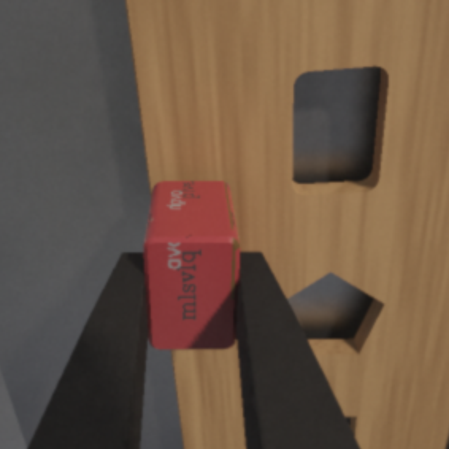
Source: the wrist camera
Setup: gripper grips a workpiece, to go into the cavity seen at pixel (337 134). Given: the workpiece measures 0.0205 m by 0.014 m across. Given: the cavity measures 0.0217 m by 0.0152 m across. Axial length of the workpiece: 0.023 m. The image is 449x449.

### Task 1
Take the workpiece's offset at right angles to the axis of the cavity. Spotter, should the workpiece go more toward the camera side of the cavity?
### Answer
Yes
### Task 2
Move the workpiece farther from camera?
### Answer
No
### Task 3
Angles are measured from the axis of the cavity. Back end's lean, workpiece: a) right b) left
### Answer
a
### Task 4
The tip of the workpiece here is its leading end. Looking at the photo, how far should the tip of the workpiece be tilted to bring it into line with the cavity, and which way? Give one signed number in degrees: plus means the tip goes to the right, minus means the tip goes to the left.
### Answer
4°
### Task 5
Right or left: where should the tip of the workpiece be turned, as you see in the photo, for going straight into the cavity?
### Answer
right
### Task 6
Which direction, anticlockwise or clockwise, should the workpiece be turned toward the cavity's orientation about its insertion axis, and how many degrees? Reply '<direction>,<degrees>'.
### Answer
anticlockwise,4
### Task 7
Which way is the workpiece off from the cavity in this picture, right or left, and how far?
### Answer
Left, 27.8 mm
